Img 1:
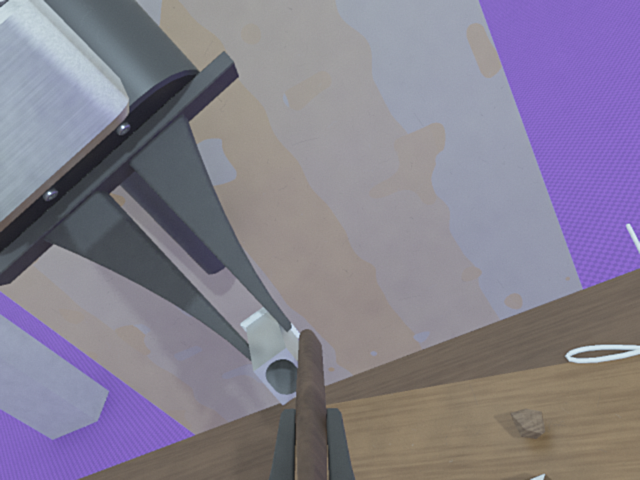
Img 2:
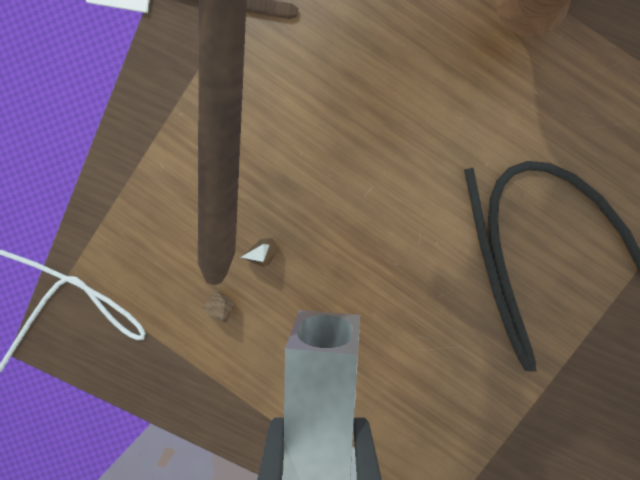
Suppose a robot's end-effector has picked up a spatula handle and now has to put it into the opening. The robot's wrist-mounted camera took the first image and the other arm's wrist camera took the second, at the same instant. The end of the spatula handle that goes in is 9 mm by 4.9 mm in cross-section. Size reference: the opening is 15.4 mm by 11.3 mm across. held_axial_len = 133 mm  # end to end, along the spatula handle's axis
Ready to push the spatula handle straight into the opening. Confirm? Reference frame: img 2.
No. Tilt the spatula handle's tail end 4° left and 12° away from the camera, pivoting on its leading end. Roll it 2° counterclockwise, as seen from its tail end. Shift the spatula handle 21.0 mm right and 12.2 mm away from the camera. Then push it straight in.
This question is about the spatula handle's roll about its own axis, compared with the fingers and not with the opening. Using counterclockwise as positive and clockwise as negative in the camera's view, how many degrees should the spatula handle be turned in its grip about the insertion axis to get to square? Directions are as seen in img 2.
-32°
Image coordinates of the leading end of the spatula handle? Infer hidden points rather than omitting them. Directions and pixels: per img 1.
(310, 337)
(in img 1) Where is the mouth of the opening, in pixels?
(284, 377)
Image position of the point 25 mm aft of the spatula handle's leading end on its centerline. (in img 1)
(310, 372)
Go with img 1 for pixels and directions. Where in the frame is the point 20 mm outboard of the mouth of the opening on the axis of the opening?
(293, 410)
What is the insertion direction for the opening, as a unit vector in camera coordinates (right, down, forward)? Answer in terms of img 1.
[-0.22, -0.26, 0.94]
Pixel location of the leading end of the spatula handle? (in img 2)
(216, 276)
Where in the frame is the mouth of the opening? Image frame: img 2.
(325, 330)
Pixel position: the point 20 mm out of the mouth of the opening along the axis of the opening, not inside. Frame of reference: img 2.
(329, 240)
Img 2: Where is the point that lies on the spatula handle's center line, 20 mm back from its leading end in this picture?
(219, 169)
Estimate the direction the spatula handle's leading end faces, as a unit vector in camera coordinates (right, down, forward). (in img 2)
[-0.12, 0.88, 0.46]
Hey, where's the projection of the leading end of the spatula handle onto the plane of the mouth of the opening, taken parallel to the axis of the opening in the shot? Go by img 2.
(218, 361)
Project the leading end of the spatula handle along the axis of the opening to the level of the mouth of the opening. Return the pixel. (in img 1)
(301, 315)
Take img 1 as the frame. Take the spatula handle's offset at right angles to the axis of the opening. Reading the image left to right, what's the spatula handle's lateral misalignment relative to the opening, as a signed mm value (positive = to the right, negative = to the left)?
+12.6 mm
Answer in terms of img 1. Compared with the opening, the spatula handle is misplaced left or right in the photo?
Right
